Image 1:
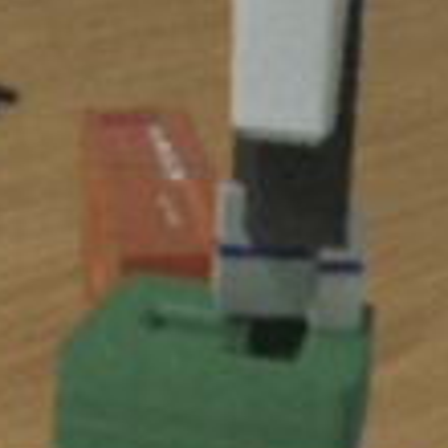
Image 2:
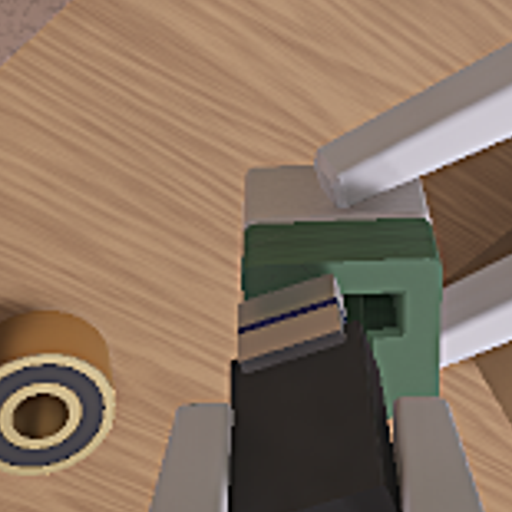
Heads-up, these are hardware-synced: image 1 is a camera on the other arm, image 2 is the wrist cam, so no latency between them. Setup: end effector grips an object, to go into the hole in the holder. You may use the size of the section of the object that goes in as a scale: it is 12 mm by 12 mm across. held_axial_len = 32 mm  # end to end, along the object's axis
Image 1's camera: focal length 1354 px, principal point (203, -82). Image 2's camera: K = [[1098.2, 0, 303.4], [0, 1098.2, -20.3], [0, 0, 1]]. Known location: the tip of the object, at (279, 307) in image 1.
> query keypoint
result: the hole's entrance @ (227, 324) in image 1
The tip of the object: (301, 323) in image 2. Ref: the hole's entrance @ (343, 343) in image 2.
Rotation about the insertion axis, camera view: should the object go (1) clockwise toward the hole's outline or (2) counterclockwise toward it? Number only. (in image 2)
1

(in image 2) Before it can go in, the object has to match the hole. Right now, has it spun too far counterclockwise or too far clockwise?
counterclockwise

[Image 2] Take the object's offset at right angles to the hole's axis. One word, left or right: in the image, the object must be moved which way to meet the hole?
right

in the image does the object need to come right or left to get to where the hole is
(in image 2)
right

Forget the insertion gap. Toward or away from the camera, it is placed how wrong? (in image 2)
Too much toward the camera

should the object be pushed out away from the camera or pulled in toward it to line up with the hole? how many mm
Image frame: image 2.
pushed out away from the camera, 4.0 mm

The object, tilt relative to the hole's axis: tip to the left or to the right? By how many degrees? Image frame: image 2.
1° left
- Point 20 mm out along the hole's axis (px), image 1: (243, 97)
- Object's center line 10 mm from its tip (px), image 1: (286, 198)
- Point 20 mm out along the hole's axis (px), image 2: (355, 469)
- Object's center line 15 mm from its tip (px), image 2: (309, 412)
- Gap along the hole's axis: 0.5 mm
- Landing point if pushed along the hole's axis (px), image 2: (301, 320)
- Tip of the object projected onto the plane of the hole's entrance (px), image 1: (278, 313)
